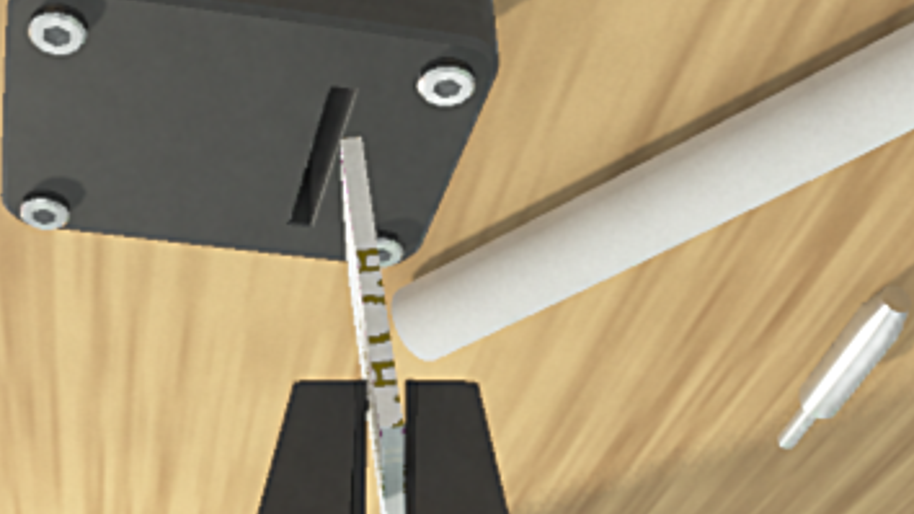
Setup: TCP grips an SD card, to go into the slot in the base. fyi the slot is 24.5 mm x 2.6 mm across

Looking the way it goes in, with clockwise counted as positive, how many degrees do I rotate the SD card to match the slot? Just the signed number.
+14
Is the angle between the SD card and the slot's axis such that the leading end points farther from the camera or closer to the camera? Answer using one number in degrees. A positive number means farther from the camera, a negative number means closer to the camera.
-1
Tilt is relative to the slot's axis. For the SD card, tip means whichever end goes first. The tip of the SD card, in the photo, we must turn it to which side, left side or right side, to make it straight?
right
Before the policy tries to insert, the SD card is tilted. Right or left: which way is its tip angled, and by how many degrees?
Left, 6 degrees
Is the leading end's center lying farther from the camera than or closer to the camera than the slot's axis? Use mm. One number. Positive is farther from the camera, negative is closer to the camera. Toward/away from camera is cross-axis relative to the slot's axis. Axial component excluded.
-3.0
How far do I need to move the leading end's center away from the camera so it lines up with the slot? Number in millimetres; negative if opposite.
3.0
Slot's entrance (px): (320, 161)
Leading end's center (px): (354, 207)
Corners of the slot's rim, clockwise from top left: (330, 87), (355, 90), (311, 226), (288, 223)
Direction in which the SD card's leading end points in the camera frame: [-0.14, -0.80, 0.58]
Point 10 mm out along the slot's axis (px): (319, 234)
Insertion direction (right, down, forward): [-0.05, -0.80, 0.60]
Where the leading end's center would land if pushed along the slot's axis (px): (353, 143)
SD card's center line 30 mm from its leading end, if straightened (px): (359, 464)
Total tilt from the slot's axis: 6°
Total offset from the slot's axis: 4.7 mm
